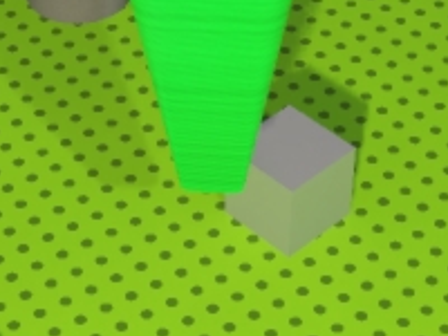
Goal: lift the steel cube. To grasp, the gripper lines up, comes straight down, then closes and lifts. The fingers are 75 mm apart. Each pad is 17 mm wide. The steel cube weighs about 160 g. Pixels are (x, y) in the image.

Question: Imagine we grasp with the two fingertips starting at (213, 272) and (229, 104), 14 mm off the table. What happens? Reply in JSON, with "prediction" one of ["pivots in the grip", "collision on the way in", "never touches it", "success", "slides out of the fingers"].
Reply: {"prediction": "slides out of the fingers"}
